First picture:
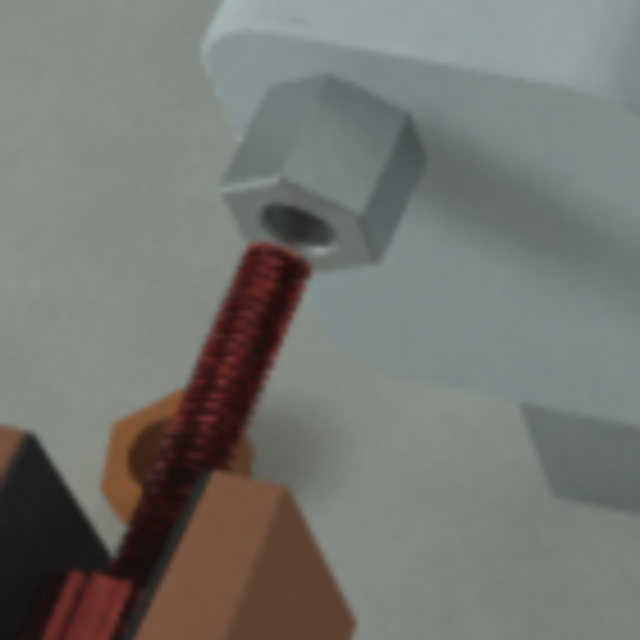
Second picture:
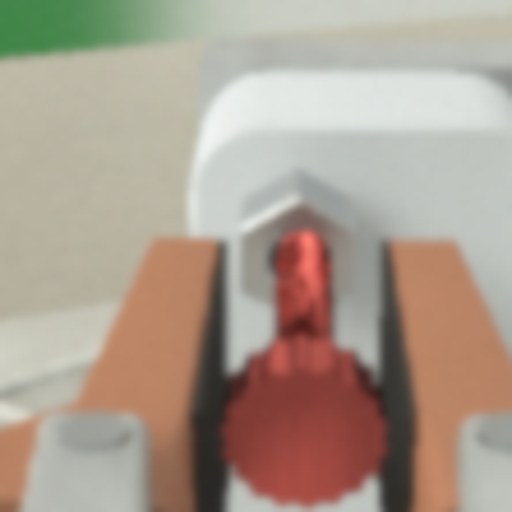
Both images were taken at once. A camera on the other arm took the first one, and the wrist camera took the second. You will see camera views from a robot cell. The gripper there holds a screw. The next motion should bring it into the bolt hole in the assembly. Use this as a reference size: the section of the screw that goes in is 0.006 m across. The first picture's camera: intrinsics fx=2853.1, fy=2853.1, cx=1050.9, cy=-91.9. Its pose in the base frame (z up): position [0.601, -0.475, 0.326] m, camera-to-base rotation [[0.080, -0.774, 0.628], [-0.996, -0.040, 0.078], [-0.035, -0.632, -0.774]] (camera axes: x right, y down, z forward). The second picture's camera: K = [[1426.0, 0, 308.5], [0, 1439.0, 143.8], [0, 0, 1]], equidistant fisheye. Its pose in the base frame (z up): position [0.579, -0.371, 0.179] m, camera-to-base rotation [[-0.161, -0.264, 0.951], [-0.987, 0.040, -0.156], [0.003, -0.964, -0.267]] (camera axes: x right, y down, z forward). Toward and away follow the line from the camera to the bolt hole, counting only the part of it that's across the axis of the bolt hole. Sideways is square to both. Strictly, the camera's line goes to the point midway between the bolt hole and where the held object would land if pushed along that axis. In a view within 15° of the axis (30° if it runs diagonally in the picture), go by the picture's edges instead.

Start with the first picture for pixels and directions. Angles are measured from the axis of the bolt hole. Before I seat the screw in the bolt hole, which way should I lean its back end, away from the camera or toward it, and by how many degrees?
Toward the camera, by 5 degrees.
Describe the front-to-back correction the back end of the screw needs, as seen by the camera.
Leaning toward the camera
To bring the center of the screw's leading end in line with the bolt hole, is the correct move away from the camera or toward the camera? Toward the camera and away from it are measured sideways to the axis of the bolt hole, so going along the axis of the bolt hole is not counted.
Away
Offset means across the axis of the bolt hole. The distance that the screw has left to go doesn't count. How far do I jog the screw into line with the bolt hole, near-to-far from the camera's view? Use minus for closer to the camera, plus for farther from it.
+2 mm
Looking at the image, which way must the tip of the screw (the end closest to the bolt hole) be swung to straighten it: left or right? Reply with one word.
right
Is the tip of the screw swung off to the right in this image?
No.
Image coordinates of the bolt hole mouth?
[298, 229]
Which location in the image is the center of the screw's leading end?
[279, 258]
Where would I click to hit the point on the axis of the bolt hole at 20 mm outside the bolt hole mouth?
[199, 435]
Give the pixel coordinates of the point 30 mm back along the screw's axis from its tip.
[135, 600]
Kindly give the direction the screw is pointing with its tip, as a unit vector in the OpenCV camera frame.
[0.23, -0.82, 0.53]
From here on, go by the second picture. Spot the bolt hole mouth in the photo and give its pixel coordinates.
[297, 261]
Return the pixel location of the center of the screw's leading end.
[304, 255]
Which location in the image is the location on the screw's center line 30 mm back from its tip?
[304, 402]
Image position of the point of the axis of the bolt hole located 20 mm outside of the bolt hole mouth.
[296, 332]
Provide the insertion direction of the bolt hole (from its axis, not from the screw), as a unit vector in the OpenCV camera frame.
[0.00, -0.27, 0.96]
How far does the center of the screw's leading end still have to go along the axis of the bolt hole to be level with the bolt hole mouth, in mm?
4 mm
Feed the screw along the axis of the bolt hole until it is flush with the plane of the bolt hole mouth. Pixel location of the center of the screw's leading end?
[304, 242]
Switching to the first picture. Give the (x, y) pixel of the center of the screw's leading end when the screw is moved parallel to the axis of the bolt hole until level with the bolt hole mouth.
[300, 216]
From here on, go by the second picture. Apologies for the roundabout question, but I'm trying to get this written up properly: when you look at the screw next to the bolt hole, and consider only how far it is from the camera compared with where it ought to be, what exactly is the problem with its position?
It's too close to the camera
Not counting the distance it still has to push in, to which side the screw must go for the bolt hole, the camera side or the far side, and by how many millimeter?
To the far side, 2 mm.
